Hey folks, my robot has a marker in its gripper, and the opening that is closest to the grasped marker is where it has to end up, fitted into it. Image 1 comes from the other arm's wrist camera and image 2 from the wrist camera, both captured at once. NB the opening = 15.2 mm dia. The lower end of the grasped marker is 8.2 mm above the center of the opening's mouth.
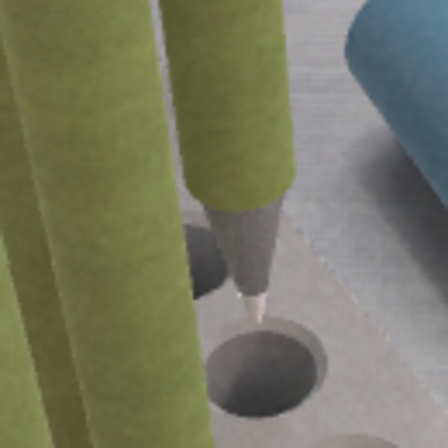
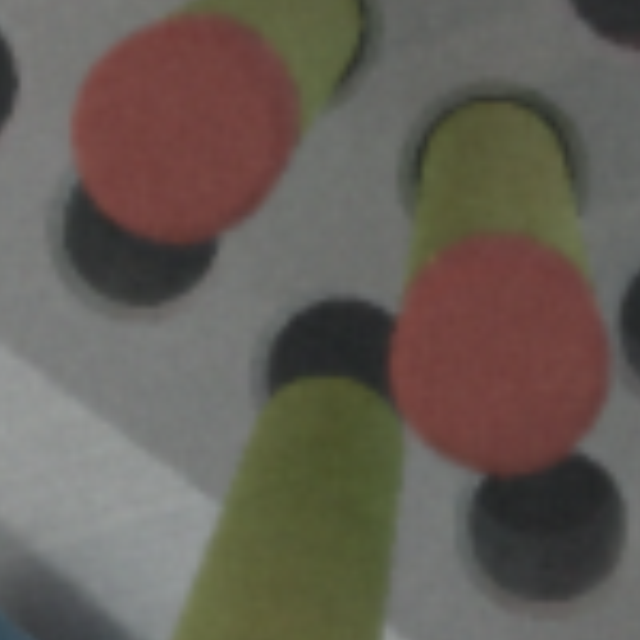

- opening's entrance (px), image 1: (258, 366)
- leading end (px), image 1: (256, 320)
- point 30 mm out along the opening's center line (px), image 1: (239, 197)
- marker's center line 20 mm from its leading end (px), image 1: (243, 205)
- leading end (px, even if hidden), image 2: (339, 401)
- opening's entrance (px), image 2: (343, 378)
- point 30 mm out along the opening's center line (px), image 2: (329, 437)
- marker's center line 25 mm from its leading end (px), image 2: (326, 452)
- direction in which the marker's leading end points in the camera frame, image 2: [0.09, -0.09, 0.99]
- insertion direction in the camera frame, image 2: [0.09, -0.09, 0.99]
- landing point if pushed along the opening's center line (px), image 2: (343, 386)
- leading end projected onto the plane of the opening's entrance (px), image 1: (261, 362)
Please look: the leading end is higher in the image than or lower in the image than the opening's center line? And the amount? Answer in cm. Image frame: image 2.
0.07 cm lower
